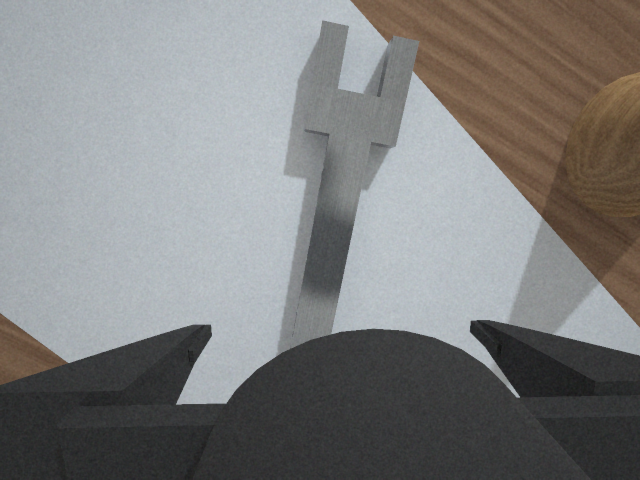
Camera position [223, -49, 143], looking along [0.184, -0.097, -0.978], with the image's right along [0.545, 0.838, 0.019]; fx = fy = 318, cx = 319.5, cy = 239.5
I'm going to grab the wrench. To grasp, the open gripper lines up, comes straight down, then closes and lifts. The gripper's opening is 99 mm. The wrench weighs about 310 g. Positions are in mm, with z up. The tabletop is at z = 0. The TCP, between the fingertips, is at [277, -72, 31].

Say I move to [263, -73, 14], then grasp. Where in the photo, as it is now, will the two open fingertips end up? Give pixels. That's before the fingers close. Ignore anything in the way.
[204, 285] and [435, 282]

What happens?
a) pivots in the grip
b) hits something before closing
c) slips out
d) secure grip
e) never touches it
e

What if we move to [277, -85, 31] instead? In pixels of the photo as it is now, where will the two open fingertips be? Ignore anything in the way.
[184, 347] and [440, 342]

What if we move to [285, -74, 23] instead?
[224, 335] and [464, 331]
